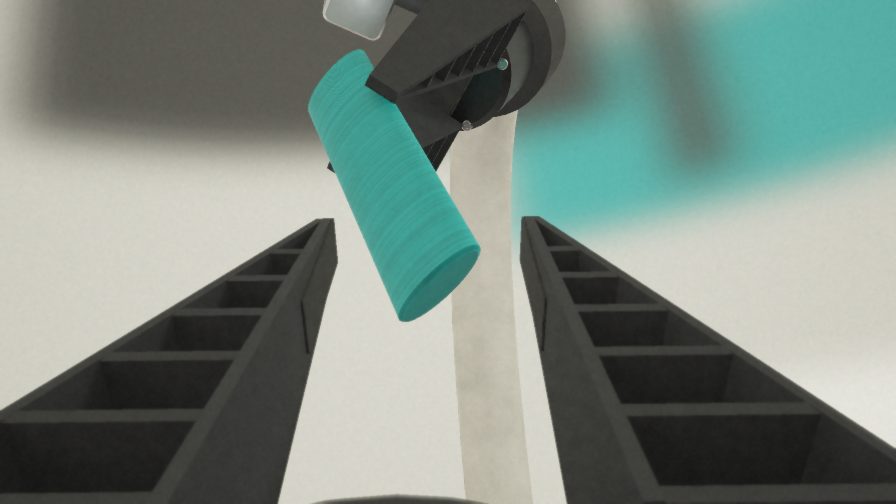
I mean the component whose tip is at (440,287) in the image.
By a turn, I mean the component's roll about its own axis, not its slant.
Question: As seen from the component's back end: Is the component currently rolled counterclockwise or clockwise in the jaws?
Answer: counterclockwise
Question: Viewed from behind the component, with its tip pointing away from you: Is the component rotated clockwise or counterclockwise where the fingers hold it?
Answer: counterclockwise
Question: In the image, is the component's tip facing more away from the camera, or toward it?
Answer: toward
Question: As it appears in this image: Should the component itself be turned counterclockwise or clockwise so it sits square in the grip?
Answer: counterclockwise
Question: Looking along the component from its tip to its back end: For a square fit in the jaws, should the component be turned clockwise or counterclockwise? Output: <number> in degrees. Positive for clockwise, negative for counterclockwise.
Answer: -16
